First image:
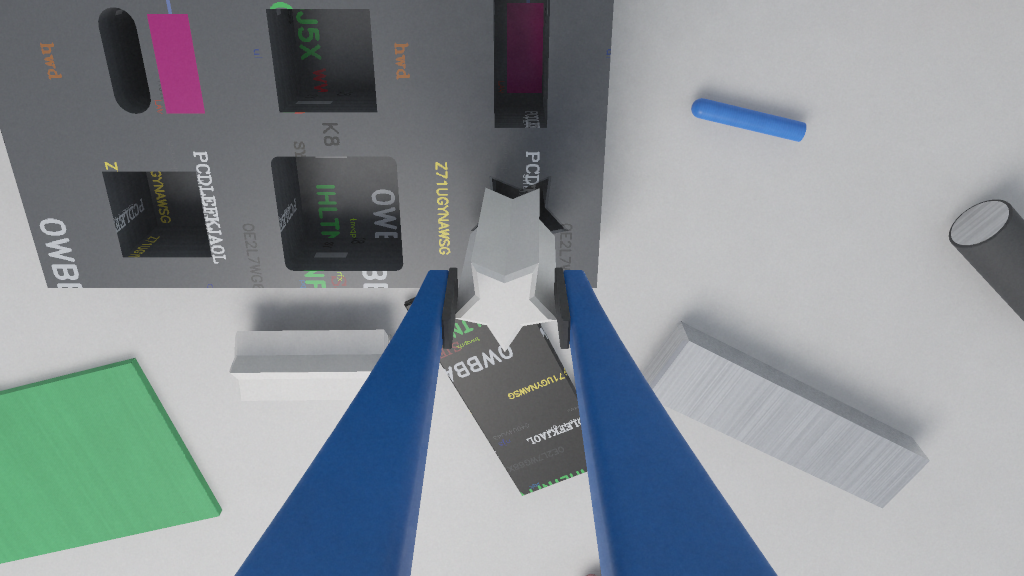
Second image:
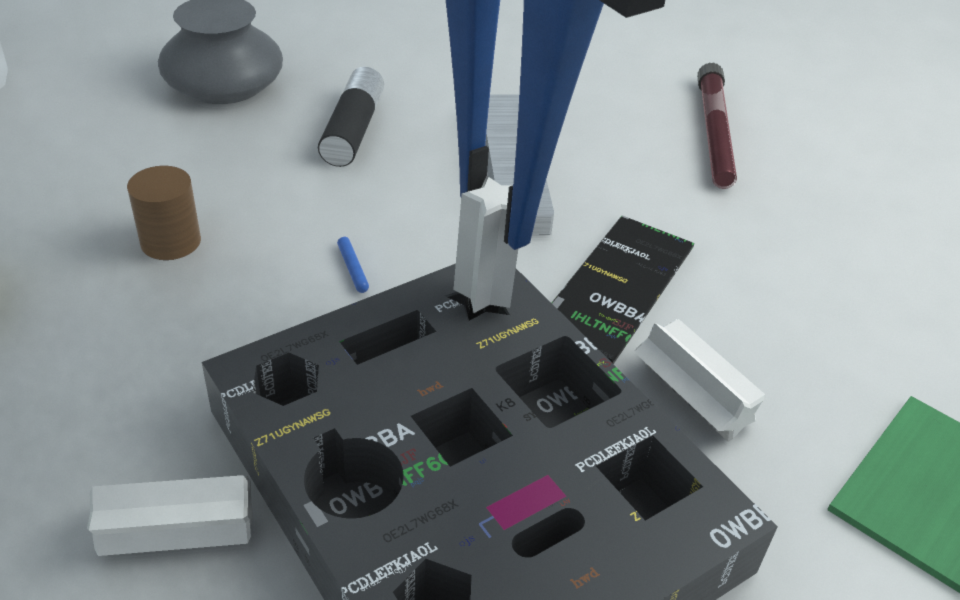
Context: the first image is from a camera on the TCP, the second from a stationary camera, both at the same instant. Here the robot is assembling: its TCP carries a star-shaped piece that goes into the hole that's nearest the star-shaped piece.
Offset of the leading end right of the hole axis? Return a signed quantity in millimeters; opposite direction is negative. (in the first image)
-2

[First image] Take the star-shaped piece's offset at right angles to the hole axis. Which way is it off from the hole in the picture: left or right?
Left

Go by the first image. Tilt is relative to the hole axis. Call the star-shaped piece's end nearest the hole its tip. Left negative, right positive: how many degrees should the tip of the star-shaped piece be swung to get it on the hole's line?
-2°
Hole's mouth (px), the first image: (519, 215)
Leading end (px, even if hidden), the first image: (512, 221)
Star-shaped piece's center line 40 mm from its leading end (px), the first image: (506, 288)
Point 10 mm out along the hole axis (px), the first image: (520, 229)
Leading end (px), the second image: (484, 294)
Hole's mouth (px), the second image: (480, 298)
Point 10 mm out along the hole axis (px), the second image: (482, 278)
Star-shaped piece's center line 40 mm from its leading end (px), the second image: (494, 212)
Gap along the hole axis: 3 mm
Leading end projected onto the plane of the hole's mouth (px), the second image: (484, 301)
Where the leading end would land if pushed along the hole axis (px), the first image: (512, 216)
